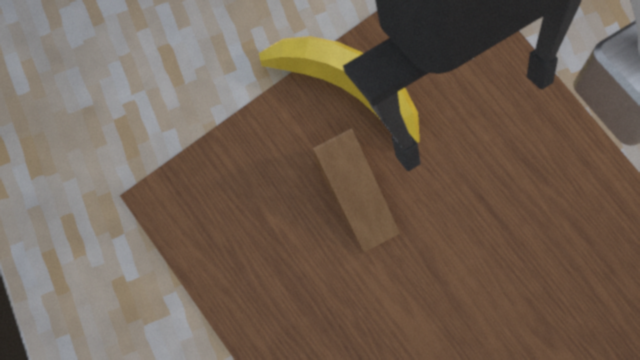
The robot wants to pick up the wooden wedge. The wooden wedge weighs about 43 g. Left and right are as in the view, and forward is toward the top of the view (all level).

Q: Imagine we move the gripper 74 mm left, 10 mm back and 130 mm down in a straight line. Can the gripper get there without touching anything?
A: Yes.
